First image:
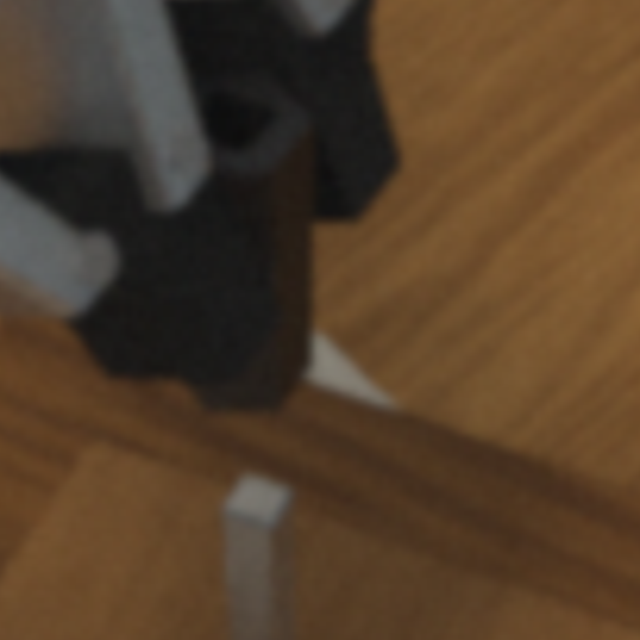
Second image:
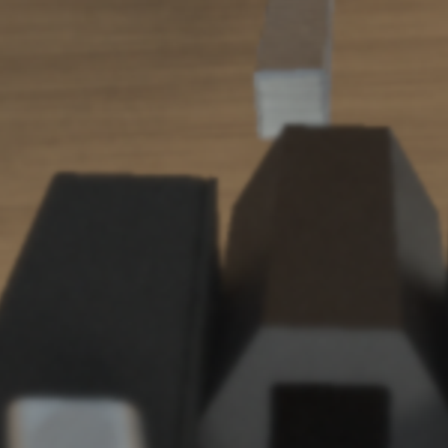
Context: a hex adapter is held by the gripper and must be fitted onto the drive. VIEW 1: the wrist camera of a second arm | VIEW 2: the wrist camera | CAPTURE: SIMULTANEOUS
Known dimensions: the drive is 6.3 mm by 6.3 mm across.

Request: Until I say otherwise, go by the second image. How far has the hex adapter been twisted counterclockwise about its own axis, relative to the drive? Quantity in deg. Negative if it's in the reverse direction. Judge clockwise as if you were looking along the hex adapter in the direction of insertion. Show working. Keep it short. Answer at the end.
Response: Across its leading end, its midline runs from [238, 205] to [432, 210]
Matched to the drive, that would run from [238, 211] to [432, 204]
So it's rolled about 4° clockwise
Answer: -4

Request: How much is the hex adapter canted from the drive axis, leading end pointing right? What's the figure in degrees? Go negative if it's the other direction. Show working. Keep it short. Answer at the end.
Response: Leading end at [335, 208]
30 mm back along its center line: [330, 411]
If it were straight, that would be at [330, 409]
The difference has a component of 0.0 px left
At about 17.67 px/mm, that's 0.0 / 17.67 = 0.0 mm
Its back end leans asin(0.0 / 30) = 0° that way
Answer: 0

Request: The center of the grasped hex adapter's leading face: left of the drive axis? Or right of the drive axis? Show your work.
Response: Leading end at [335, 208], drive at [291, 106]
Gap along the axis ≈ 26.0 mm
Pushed straight on, it lands at [338, 95]
Its miss has a component of 45.7 px right
Scale that way ≈ 11.39 px/mm
Offset = 45.7 / 11.39 = 4.0 mm
Answer: right

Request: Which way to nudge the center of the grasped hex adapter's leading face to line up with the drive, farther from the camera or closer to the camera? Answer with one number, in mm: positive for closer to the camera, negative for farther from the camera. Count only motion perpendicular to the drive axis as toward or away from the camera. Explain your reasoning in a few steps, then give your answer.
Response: The second image: leading end at [335, 208], drive at [291, 106]
The first image: leading end at [242, 368], drive at [257, 498]
Let g be the gap along the axis, d the offset away from the second image's camera, and s the offset to the right in the second image
s ≈ 4.0 mm
In the second image it looks 7.0 mm out along the axis: 0.32 g + 0.95 d - 0.04 s = 7.0
In the first image it looks 13.7 mm out along the axis: 0.65 g + 0.42 d - 0.64 s = 13.7
Solving: g = 25.7 mm, d = -1.1 mm
Answer: -1.1

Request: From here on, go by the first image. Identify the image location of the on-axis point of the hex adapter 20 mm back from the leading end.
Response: [235, 226]

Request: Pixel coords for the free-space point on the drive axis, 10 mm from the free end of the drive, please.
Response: [255, 440]

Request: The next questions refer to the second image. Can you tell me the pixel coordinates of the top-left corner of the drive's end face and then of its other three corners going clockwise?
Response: [259, 78], [320, 76], [323, 134], [263, 136]

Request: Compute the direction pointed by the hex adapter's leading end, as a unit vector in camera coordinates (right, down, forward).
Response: [0.03, -0.33, 0.94]

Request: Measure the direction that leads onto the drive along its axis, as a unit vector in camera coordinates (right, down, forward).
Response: [0.03, -0.33, 0.94]

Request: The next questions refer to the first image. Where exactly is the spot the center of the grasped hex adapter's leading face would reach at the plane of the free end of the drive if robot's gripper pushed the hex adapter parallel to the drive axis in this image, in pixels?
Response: [249, 525]
